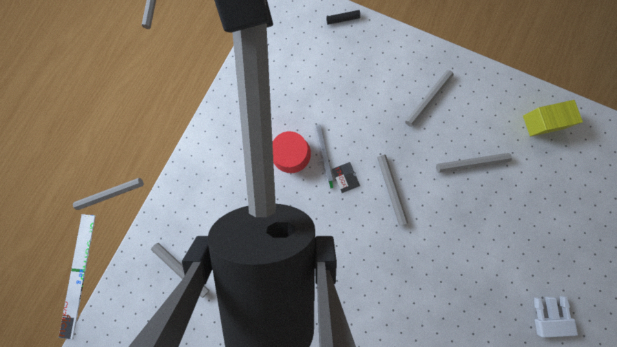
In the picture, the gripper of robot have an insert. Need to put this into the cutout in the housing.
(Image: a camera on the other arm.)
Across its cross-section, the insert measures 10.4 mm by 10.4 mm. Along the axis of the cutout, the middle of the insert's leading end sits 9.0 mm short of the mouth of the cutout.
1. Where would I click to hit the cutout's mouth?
(280, 229)
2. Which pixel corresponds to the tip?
(262, 210)
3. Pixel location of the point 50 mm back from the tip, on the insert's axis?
(253, 82)
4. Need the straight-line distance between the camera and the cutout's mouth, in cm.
12.7 cm
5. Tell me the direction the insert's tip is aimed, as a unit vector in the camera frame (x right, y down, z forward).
[0.00, 0.92, 0.40]
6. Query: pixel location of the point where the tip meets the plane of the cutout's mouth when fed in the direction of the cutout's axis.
(264, 229)
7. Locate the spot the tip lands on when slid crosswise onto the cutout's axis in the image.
(280, 210)
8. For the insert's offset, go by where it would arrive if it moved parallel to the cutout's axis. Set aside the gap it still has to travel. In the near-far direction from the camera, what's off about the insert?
It's too far from the camera.
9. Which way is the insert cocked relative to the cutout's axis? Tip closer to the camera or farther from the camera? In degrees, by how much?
0 degrees
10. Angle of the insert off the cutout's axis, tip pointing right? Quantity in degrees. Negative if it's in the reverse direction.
0
